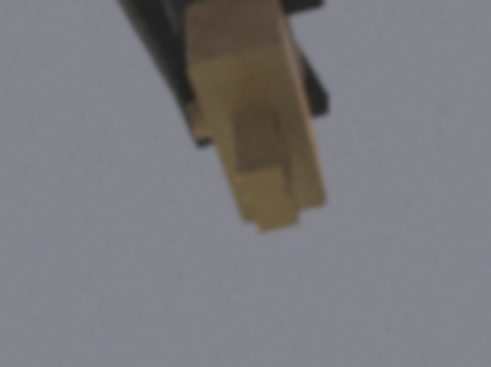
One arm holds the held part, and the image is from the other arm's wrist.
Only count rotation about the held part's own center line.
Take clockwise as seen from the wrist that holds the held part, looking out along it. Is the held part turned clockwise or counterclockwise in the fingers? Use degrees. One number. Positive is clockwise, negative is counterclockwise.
+9
